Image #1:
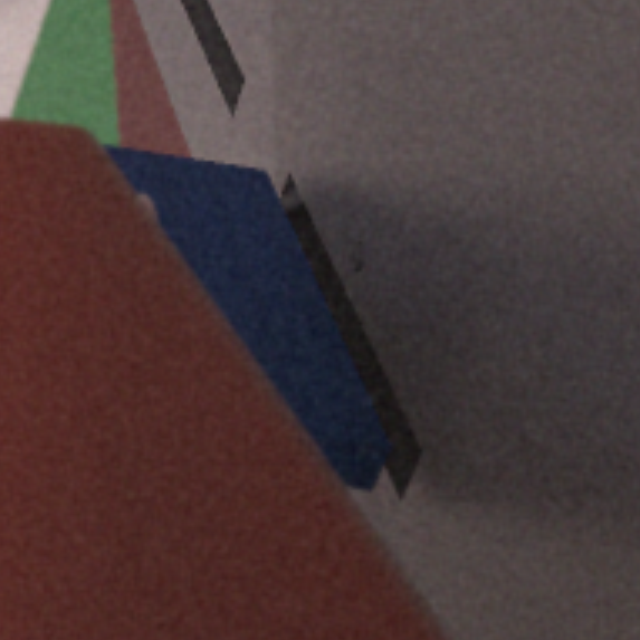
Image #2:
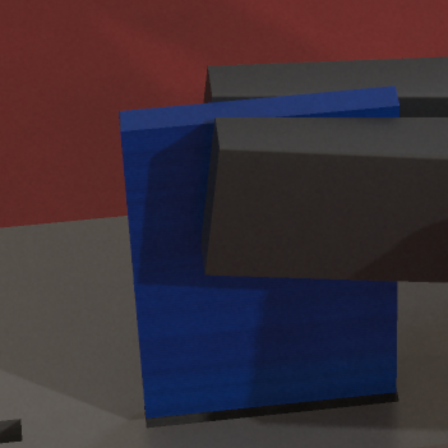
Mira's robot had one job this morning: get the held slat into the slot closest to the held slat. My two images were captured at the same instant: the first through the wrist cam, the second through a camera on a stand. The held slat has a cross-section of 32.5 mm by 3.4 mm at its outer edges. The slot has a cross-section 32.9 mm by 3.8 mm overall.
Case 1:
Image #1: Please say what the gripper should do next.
It's lined up and straight, so slide it straight in.
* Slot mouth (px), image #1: (337, 316)
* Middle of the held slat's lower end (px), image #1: (315, 310)
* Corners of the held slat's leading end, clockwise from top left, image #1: (268, 170), (393, 446), (375, 492), (255, 209)
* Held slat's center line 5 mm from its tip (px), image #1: (240, 298)
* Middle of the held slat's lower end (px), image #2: (270, 396)
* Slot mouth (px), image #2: (271, 403)
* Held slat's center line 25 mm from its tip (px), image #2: (265, 261)
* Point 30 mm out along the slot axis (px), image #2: (265, 241)
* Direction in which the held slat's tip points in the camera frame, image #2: [-0.01, 0.70, 0.71]
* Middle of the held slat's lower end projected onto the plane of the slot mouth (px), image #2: (270, 403)
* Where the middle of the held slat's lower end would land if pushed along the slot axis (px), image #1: (337, 314)
